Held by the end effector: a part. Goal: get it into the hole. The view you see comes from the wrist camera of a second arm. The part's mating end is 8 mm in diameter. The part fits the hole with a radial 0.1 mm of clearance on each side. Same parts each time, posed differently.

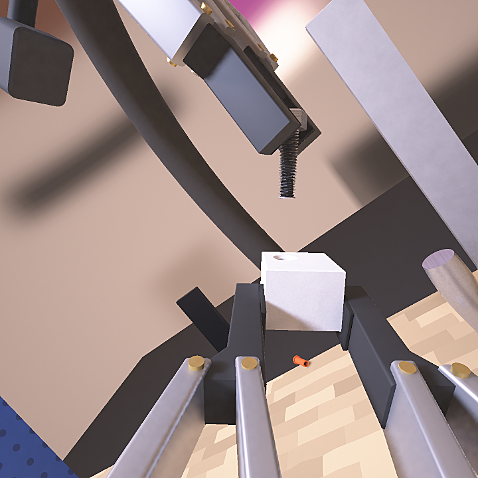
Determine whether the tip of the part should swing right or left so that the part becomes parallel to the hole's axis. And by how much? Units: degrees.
0 deg
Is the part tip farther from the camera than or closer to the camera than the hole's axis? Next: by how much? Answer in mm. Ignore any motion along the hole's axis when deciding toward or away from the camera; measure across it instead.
1.7 mm farther
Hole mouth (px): [285, 257]
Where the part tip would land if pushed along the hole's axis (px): [284, 256]

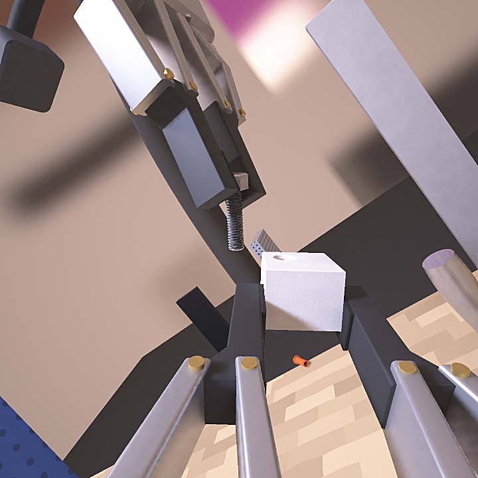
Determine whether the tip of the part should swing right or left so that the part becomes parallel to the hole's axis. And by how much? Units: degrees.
4 deg left
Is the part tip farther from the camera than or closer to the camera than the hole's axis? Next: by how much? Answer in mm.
14.1 mm farther
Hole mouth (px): [285, 257]
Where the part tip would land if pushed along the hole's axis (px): [236, 249]

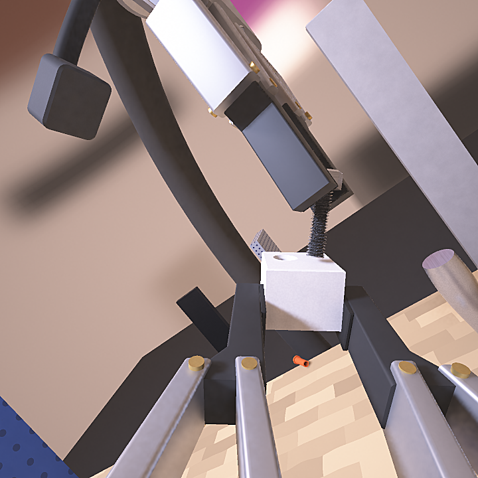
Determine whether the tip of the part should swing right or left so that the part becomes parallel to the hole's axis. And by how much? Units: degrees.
4 deg right
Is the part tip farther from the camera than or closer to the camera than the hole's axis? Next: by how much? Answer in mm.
4.6 mm closer
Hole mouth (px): [285, 257]
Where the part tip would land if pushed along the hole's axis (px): [314, 261]

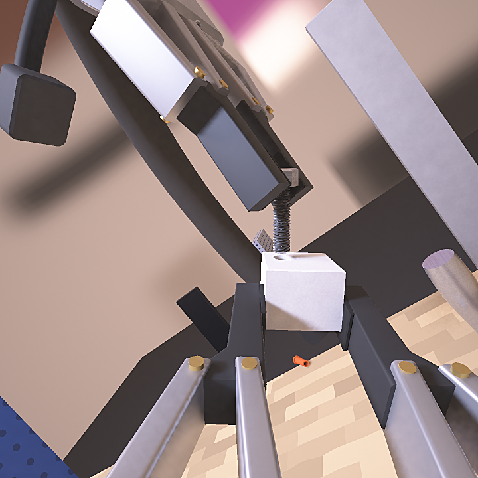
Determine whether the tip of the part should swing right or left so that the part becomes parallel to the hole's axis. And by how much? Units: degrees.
2 deg left
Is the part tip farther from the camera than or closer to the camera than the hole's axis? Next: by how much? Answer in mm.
1.0 mm farther
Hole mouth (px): [285, 257]
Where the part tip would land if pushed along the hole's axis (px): [281, 256]

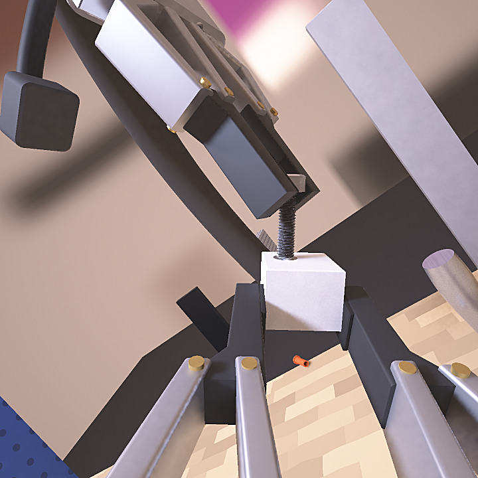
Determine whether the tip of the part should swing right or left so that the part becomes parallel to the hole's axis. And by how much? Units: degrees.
0 deg
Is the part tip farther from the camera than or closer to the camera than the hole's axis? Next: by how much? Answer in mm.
0.0 mm
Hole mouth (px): [285, 257]
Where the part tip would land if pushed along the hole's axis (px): [285, 257]

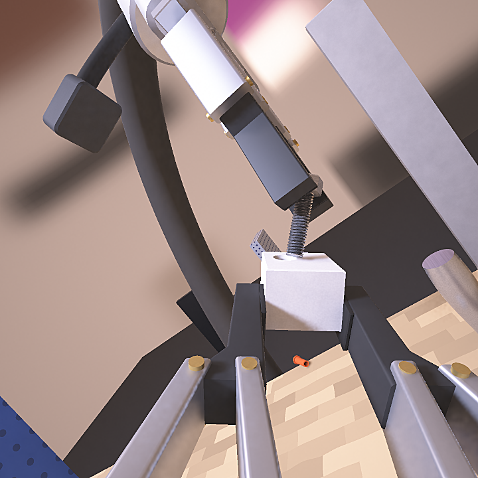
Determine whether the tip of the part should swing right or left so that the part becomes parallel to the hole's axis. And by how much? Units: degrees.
7 deg right
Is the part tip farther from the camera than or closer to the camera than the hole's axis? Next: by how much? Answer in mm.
2.2 mm closer
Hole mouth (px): [285, 257]
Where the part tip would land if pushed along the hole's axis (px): [293, 259]
